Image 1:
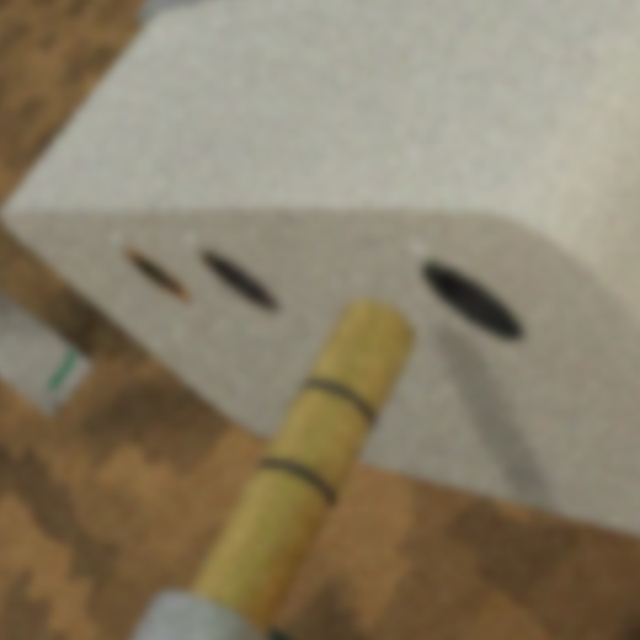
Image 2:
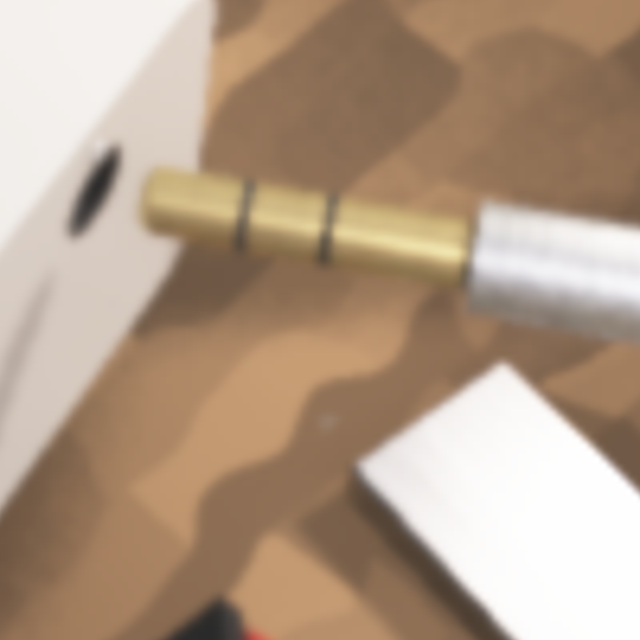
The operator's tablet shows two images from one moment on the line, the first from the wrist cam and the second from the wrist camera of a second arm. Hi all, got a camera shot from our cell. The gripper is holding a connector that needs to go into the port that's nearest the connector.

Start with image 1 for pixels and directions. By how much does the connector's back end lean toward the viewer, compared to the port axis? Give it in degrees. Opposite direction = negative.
+18
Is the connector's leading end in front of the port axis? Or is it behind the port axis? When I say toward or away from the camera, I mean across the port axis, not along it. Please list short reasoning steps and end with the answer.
Image 1: tip at [384, 318], port at [472, 301]
Image 2: tip at [142, 197], port at [95, 191]
Let g be the gap along the axis, d the offset away from image 1's camera, and s the offset to the right in image 1
s ≈ -4.9 mm
In image 1 it looks 5.0 mm out along the axis: 0.95 g + 0.3 d + 0.01 s = 5.0
In image 2 it looks -1.4 mm across the axis (down is positive): 0.99 d + 0.11 s = -1.4
Solving: g = 5.6 mm, d = -0.9 mm
=> In front
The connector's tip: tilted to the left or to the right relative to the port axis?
Left
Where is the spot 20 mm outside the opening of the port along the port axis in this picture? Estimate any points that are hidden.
[327, 505]
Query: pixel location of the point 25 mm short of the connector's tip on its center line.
[246, 577]
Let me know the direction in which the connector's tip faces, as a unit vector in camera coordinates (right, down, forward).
[0.48, -0.78, 0.39]
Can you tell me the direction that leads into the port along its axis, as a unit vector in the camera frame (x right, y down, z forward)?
[0.60, -0.80, 0.08]
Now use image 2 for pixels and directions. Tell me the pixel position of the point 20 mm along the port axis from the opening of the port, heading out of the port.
[284, 288]
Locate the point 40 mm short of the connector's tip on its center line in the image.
[586, 277]
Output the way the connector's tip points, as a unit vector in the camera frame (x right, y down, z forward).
[-0.97, -0.16, 0.16]
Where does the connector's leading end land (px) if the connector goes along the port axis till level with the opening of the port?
[89, 170]
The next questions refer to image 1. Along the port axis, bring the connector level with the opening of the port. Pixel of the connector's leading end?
[424, 262]
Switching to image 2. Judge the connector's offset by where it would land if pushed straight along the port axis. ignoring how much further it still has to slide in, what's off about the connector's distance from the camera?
it's too close
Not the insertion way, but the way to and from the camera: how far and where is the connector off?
4.7 mm too close to the camera
